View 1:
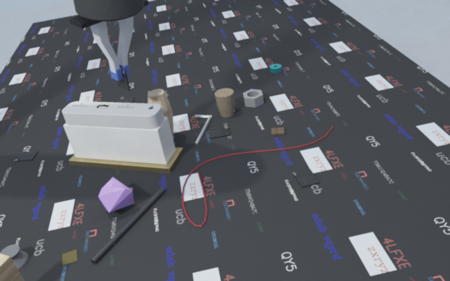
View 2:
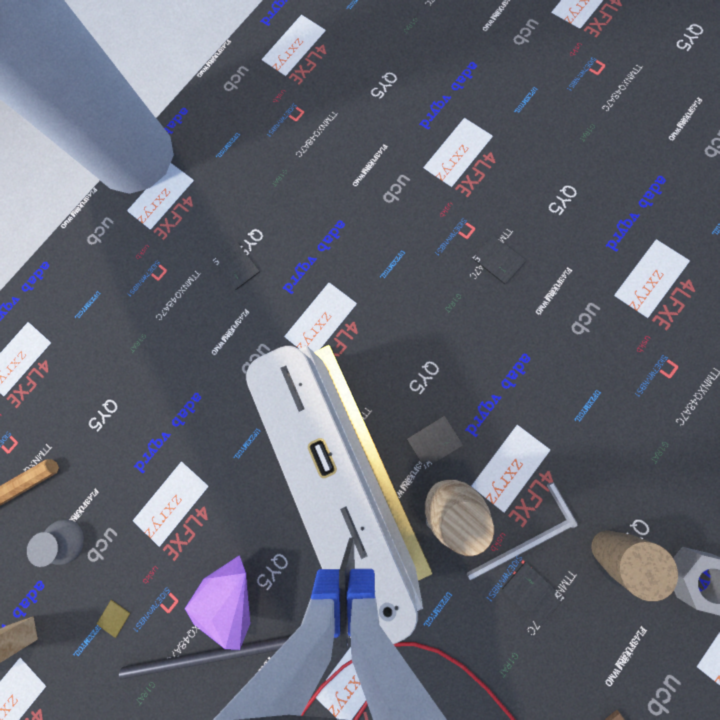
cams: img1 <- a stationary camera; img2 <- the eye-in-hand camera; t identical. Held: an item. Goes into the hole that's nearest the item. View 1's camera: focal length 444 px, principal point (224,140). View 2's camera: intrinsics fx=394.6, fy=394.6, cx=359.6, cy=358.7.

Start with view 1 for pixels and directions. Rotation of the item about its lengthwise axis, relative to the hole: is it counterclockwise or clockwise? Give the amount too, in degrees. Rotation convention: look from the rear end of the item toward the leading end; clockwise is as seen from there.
Clockwise, 23°
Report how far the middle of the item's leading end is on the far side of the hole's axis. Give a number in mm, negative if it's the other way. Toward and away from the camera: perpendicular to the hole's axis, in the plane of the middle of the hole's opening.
-3.8
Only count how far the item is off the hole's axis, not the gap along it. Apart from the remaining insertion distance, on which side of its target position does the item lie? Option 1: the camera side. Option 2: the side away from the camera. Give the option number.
1
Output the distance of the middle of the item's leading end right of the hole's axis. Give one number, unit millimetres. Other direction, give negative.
4.7
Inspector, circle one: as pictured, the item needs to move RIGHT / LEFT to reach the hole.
Left
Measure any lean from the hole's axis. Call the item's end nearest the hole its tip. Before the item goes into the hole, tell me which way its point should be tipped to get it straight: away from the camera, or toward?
Toward
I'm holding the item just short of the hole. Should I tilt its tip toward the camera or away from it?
Toward the camera.
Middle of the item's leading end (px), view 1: (124,88)
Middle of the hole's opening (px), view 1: (126,107)
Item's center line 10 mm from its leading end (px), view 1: (122,82)
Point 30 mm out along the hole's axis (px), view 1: (120,88)
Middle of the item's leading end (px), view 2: (352,567)
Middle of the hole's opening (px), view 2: (353,532)
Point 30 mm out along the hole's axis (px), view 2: (347,552)
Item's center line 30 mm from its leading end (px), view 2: (343,606)
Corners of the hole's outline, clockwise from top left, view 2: (339,508), (346,505), (368,556), (361,559)
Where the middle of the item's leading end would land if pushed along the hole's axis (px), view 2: (357,544)
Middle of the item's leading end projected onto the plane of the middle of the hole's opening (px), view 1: (129,107)
